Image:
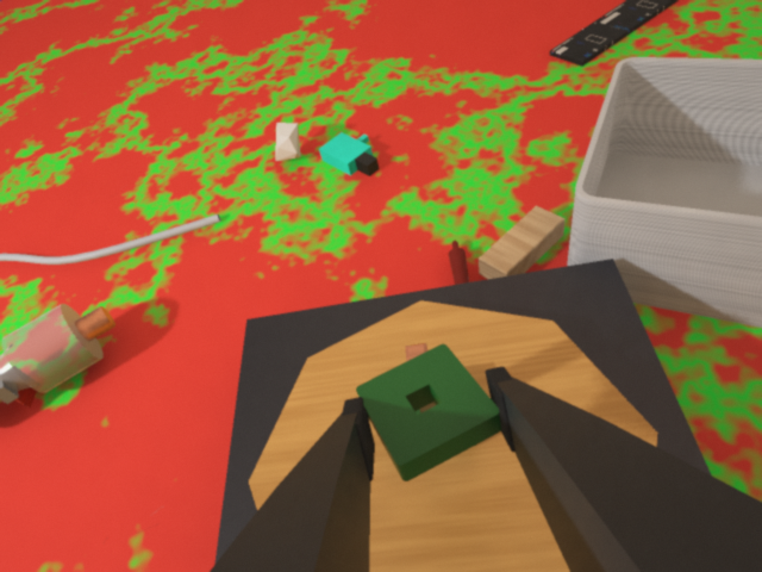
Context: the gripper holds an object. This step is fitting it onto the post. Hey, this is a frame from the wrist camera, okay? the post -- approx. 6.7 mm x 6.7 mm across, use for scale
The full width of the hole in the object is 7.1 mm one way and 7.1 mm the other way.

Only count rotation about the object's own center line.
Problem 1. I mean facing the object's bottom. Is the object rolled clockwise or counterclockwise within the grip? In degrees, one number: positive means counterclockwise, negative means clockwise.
-17.7
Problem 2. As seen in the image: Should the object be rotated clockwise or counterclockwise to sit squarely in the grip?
Clockwise
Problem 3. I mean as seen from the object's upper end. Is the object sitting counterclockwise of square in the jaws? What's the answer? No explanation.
Yes
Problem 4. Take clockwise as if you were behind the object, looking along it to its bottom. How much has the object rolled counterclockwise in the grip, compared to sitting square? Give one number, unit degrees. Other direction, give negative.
17.7
